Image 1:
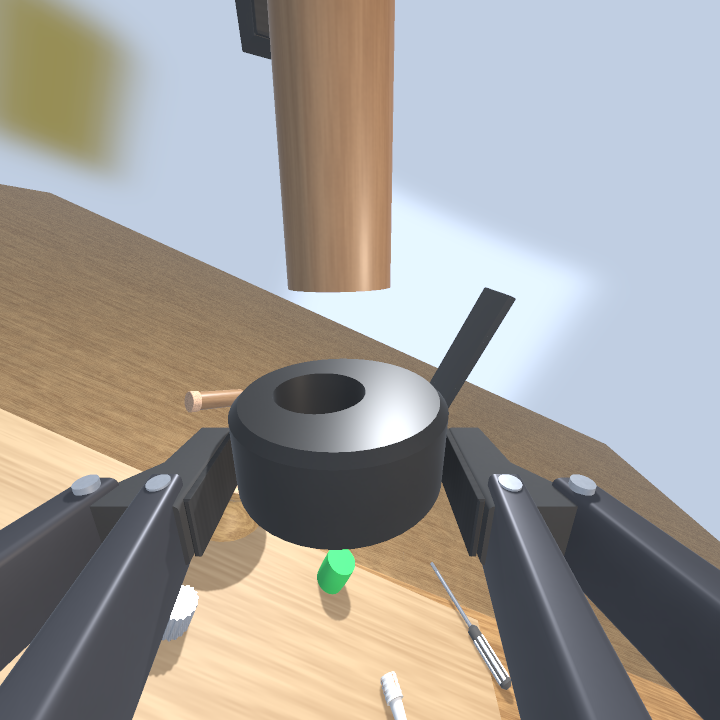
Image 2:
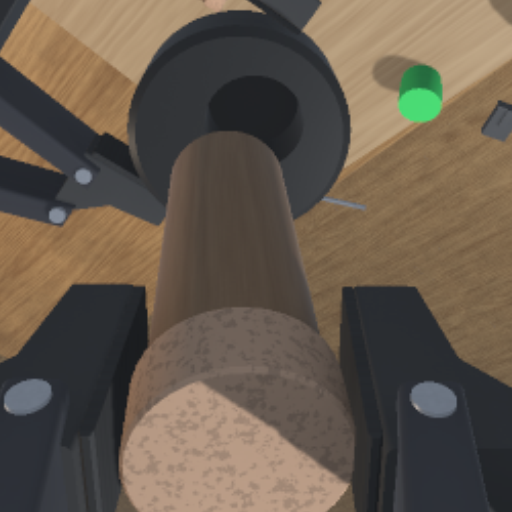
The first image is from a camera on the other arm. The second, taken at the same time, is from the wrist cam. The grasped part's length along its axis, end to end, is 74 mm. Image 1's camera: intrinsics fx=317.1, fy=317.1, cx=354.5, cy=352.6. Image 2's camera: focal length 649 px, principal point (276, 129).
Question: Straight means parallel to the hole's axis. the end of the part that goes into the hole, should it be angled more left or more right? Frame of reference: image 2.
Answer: right
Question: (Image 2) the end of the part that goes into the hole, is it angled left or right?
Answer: left
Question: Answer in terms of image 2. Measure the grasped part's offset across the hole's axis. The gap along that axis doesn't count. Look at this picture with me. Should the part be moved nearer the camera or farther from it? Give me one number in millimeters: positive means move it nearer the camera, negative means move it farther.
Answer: +3 mm
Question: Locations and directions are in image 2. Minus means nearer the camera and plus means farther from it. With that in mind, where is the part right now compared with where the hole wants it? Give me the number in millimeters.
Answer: +3 mm
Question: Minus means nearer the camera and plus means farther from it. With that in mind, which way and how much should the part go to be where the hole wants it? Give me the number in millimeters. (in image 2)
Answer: -3 mm
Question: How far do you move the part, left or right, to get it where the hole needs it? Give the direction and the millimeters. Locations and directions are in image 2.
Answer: 6 mm right
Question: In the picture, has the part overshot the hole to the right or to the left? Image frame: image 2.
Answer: It has overshot to the left.
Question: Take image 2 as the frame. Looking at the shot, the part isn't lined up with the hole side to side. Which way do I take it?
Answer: Right
